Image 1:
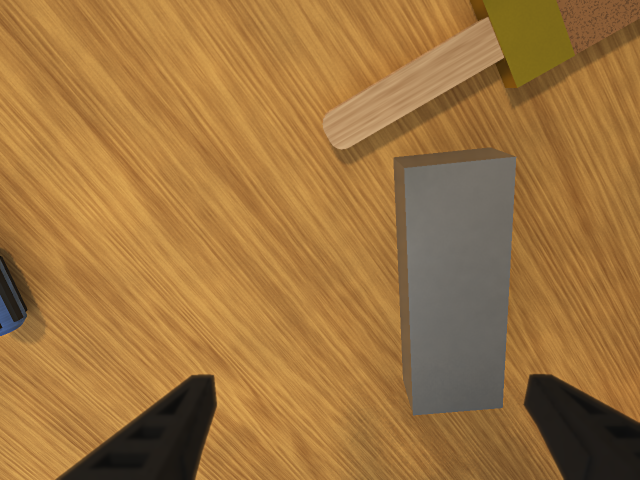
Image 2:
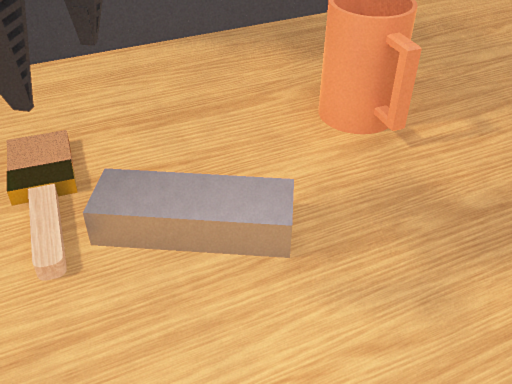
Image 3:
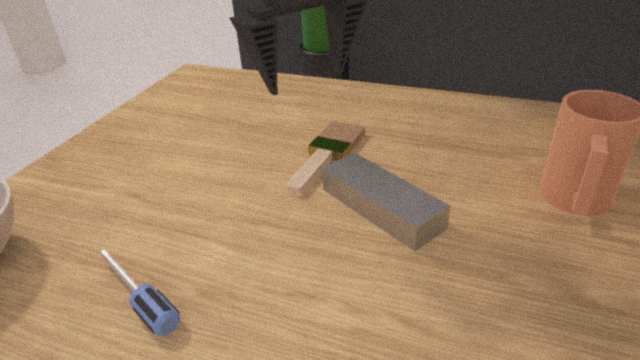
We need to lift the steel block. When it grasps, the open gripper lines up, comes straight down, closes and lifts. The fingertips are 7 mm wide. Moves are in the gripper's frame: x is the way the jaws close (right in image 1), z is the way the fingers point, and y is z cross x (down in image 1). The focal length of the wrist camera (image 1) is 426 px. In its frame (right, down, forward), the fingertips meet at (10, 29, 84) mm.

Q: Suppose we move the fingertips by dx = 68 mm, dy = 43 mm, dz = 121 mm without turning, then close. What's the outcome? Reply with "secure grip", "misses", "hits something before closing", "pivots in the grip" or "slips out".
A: hits something before closing

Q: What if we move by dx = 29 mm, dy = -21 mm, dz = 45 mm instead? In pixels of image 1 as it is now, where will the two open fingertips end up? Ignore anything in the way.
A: (348, 219) and (567, 219)
